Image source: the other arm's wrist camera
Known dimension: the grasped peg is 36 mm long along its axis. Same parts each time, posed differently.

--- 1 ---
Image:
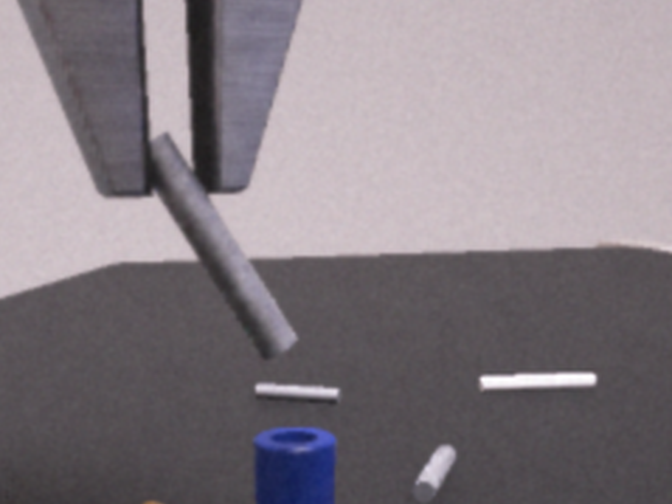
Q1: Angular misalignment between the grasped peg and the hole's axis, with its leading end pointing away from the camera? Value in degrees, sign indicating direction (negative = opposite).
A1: 4.1
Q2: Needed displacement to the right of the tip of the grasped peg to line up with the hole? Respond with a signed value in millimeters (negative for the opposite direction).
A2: 2.1
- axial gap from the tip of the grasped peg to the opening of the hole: 13.7 mm

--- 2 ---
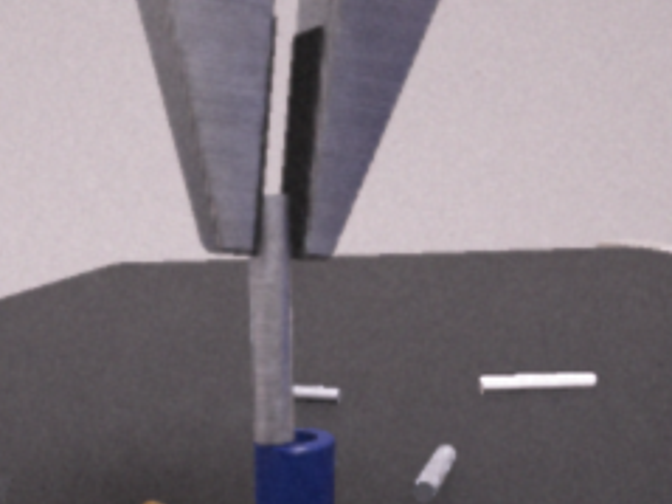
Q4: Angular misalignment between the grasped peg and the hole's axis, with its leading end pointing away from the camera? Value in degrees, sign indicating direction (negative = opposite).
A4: -5.3
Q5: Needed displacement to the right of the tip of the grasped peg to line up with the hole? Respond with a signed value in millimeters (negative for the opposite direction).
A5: 3.2
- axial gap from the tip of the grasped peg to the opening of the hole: 0.4 mm

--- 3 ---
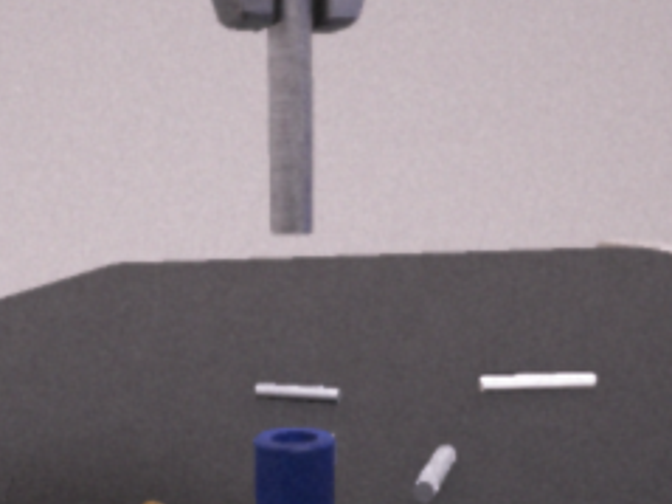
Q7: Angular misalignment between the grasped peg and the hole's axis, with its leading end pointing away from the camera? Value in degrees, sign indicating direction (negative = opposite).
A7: 0.0
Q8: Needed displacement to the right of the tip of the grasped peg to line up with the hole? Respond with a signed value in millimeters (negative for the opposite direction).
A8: 0.0
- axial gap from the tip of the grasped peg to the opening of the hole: 31.3 mm

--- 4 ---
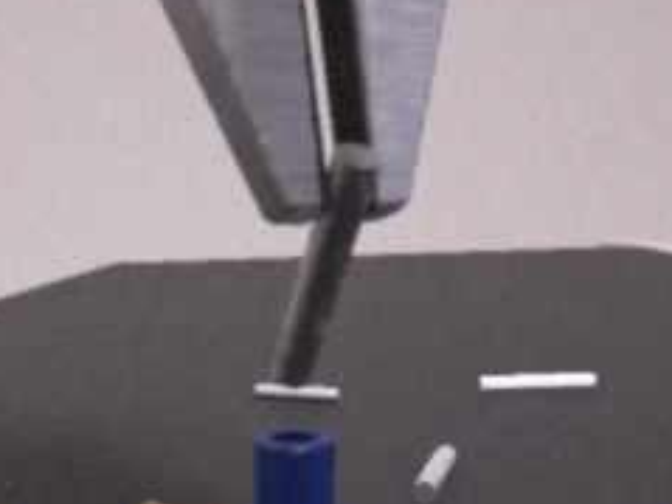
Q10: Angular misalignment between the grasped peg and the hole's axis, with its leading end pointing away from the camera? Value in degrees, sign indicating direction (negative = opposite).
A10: 28.8
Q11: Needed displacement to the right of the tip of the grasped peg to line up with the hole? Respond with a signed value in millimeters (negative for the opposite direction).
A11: 0.5
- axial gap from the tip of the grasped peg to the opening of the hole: 10.1 mm

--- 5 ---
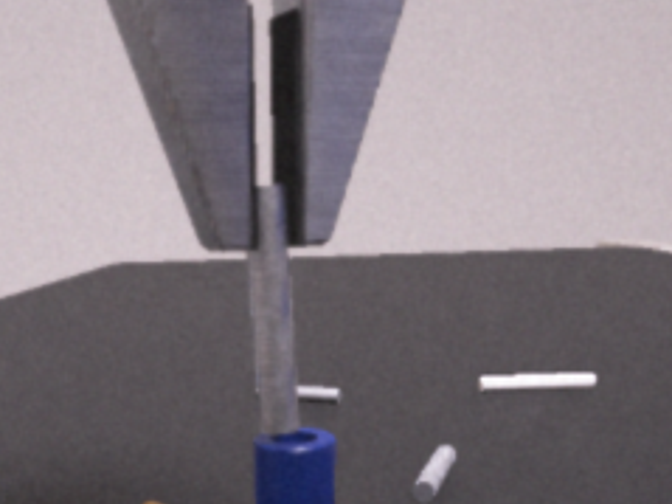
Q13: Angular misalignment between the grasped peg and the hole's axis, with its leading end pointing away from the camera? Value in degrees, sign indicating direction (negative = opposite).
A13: -1.6
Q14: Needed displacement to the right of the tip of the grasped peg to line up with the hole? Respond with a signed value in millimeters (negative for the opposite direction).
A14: 2.3
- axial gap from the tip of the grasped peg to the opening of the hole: 1.7 mm

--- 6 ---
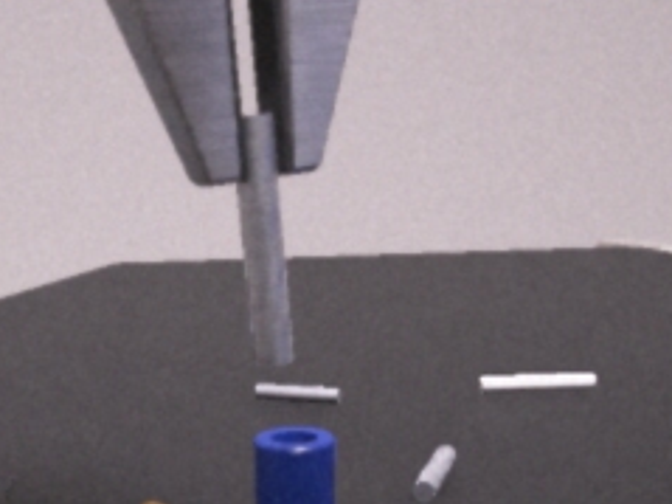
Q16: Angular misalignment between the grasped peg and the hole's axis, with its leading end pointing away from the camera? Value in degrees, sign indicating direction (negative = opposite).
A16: 3.8
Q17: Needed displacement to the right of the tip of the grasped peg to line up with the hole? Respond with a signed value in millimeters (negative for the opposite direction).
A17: 3.1
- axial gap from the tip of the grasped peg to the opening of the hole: 11.7 mm

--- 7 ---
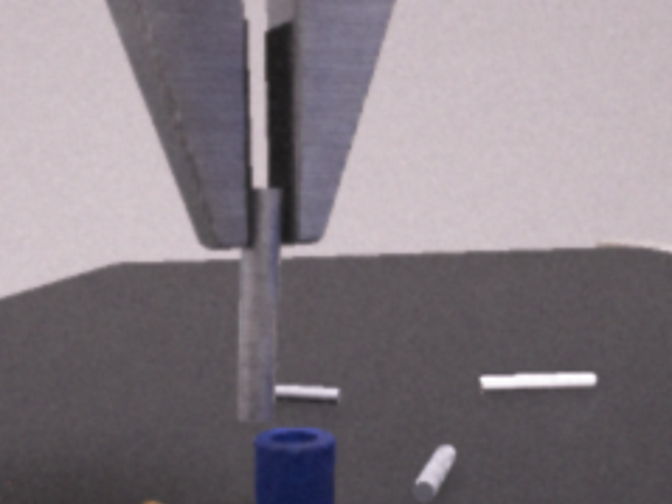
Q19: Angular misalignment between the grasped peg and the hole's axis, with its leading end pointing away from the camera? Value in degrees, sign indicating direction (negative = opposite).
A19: -1.5
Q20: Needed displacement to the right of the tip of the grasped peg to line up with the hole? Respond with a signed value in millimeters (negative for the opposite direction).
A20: 6.3
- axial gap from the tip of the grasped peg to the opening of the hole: 1.6 mm

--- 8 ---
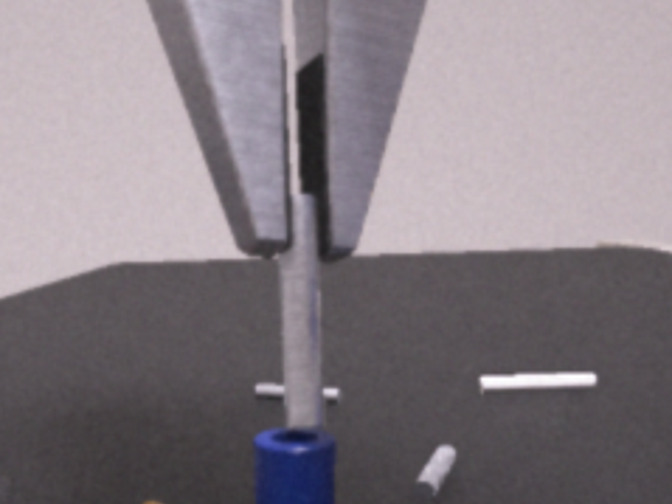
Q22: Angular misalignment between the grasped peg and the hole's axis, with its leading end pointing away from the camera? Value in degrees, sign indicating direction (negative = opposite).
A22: -18.1
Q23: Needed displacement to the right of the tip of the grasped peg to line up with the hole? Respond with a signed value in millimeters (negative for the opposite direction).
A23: -1.8
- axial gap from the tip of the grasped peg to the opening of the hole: 1.3 mm
